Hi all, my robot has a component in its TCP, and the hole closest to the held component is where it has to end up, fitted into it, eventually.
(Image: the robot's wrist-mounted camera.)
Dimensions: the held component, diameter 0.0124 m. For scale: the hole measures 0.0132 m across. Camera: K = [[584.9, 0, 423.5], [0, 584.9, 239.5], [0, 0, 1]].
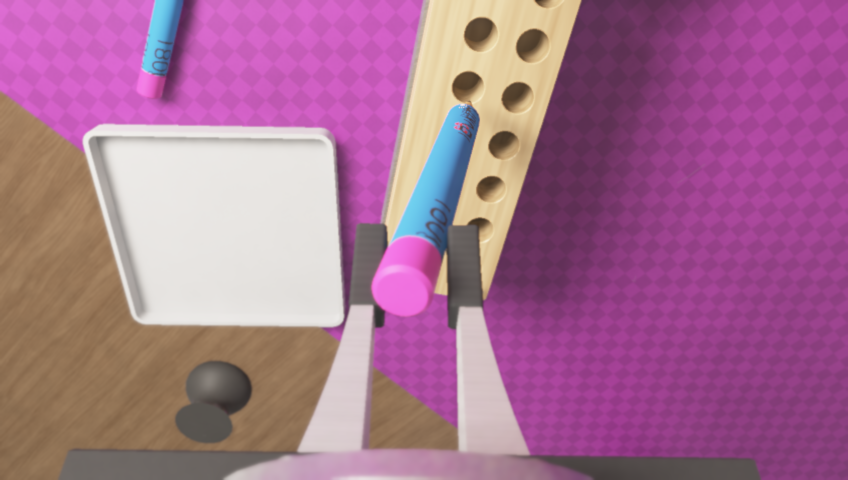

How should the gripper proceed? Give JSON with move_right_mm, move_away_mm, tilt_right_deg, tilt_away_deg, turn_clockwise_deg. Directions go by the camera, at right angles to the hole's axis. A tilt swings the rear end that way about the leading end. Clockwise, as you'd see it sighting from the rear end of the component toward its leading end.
{"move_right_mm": 0.9, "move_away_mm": -3.3, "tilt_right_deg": 9, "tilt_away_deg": 3, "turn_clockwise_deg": 0}
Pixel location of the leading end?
(469, 102)
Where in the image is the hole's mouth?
(468, 87)
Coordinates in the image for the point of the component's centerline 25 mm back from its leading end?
(462, 121)
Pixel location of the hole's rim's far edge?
(472, 103)
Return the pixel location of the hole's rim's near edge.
(464, 72)
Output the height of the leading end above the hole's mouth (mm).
8.7
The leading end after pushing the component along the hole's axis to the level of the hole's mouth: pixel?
(468, 96)
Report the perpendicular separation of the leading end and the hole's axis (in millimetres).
3.4
